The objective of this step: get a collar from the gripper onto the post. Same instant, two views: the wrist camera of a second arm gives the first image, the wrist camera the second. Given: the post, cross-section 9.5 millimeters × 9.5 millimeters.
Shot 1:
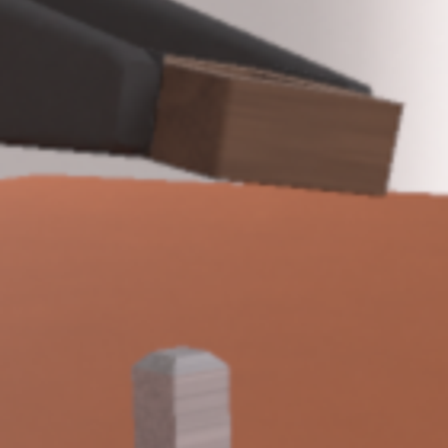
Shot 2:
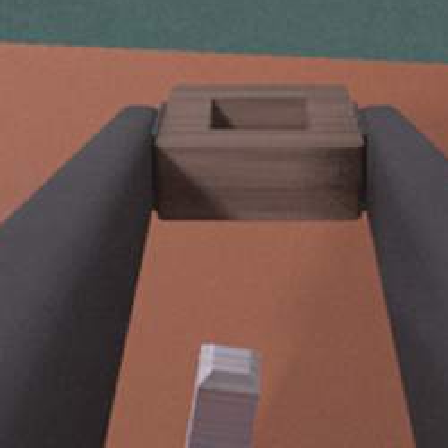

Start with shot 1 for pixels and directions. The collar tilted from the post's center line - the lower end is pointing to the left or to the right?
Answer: left

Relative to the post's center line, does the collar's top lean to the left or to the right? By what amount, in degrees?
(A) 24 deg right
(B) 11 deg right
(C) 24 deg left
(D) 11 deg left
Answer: B

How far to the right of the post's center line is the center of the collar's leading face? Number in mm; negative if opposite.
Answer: 7.2

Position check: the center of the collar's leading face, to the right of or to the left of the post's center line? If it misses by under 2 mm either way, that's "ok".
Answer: right

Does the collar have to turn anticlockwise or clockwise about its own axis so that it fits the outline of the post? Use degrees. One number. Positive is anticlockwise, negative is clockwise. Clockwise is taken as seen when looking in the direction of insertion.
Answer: 0

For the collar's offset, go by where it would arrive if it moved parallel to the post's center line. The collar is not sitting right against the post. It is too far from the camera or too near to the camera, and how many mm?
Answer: Too near to the camera, by 9.7 mm.

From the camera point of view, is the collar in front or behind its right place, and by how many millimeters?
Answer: In front, 9.7 mm

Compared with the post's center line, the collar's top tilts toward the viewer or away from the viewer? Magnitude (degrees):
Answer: 0 deg
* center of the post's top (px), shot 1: x=179, y=352
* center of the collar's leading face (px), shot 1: x=229, y=167
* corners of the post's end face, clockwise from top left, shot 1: x=150, y=352, x=182, y=346, x=208, y=351, x=175, y=357
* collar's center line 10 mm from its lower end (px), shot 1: x=242, y=85
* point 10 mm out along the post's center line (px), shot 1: x=177, y=277
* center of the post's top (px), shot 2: x=231, y=359
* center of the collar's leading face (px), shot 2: x=259, y=181
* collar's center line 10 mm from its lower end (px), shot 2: x=259, y=121
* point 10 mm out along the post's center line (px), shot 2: x=241, y=306
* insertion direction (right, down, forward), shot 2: [-0.15, 0.93, 0.34]
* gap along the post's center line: 24.8 mm
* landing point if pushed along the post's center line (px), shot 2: x=236, y=310
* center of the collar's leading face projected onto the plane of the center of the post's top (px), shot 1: x=233, y=363

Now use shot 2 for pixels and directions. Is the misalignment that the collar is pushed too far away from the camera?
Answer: Yes

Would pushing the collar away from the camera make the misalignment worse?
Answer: Yes
